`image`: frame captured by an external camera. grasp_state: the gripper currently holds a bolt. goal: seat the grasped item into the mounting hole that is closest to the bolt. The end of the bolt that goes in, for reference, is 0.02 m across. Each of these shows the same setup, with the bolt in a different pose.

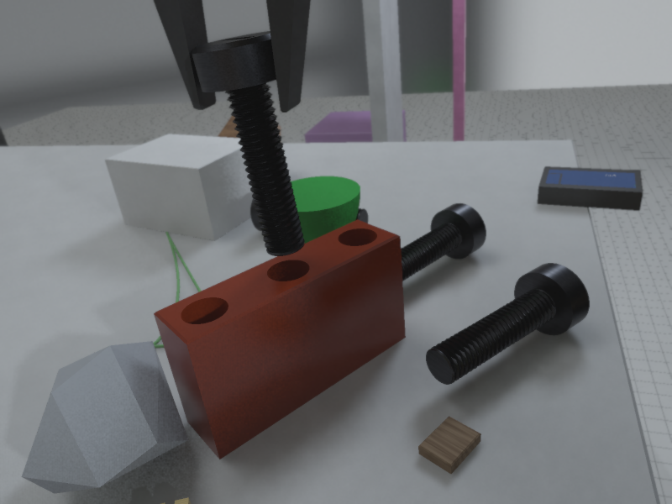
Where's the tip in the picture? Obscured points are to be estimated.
(285, 247)

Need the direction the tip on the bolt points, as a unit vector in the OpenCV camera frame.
[0.17, 0.88, 0.44]

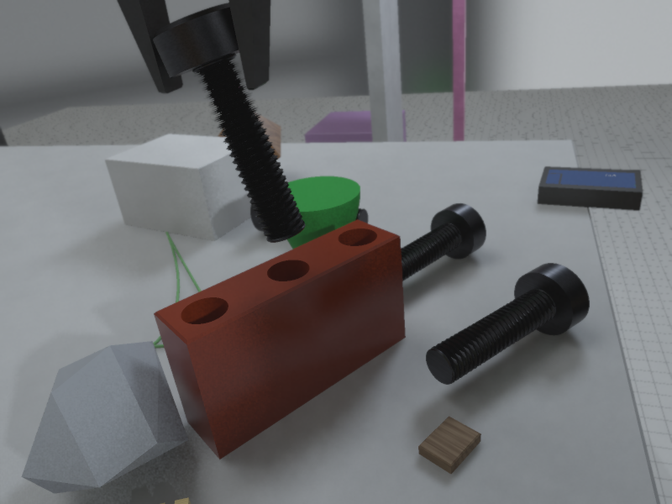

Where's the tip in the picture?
(286, 233)

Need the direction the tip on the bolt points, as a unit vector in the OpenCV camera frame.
[0.34, 0.87, 0.35]

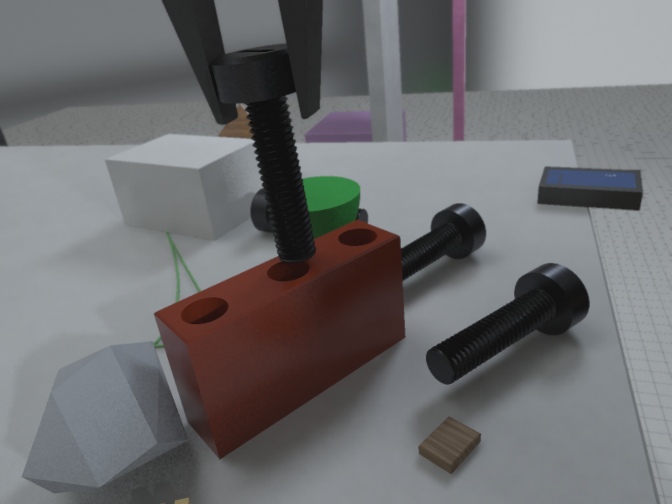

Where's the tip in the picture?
(297, 254)

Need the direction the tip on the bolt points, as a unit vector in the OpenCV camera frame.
[0.15, 0.88, 0.45]

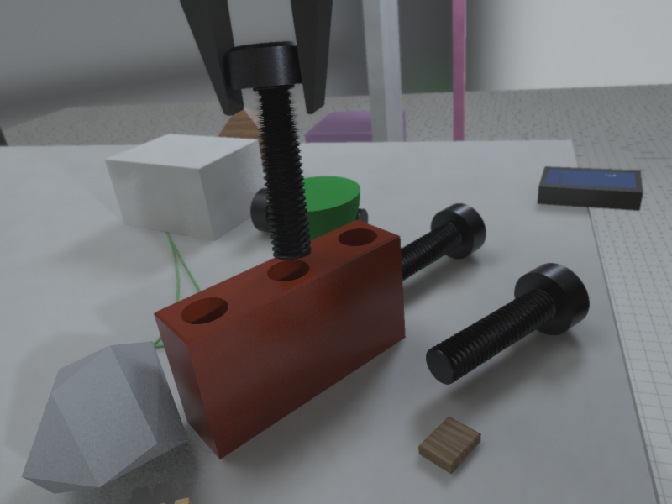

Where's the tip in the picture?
(292, 254)

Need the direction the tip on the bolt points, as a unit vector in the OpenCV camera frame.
[0.08, 0.95, 0.29]

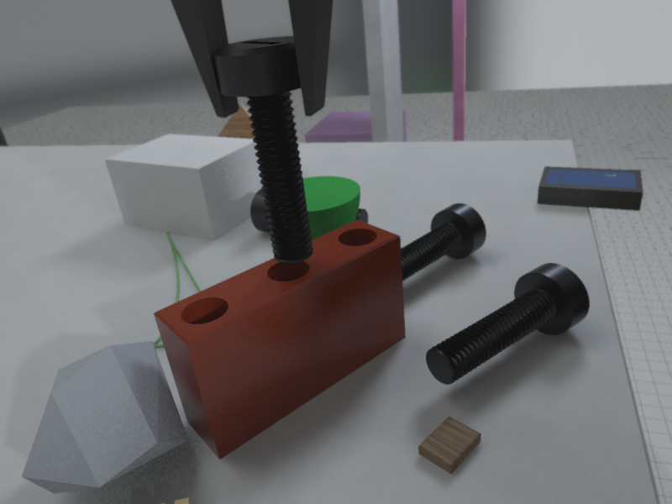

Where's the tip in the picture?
(293, 254)

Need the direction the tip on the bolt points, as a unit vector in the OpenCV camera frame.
[0.10, 0.88, 0.46]

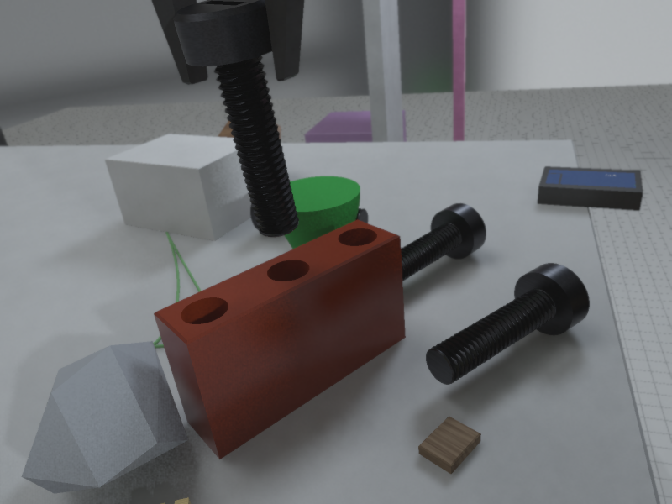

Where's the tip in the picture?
(278, 226)

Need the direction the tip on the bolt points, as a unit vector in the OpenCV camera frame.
[0.15, 0.82, 0.55]

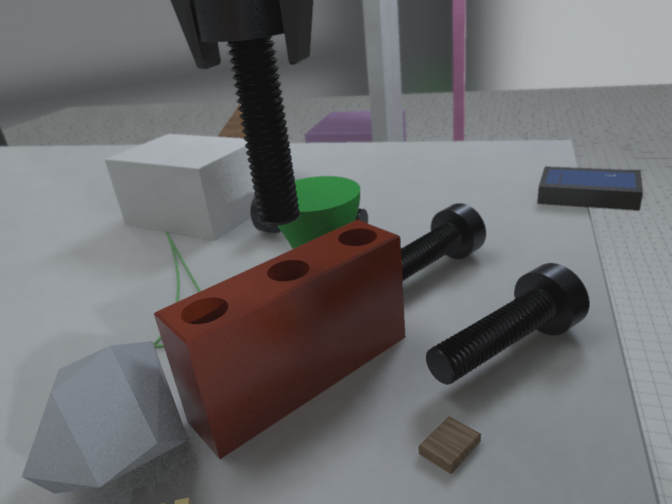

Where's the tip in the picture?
(279, 217)

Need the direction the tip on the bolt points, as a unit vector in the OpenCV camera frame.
[0.10, 0.88, 0.46]

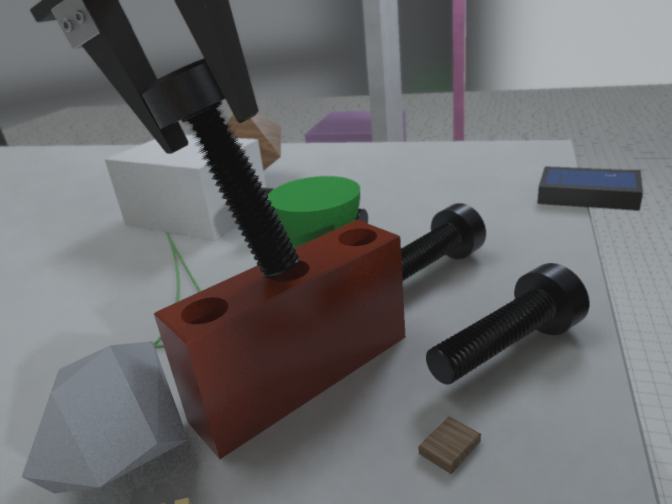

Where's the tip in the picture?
(281, 267)

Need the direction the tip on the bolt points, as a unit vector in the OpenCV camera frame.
[0.40, 0.86, 0.32]
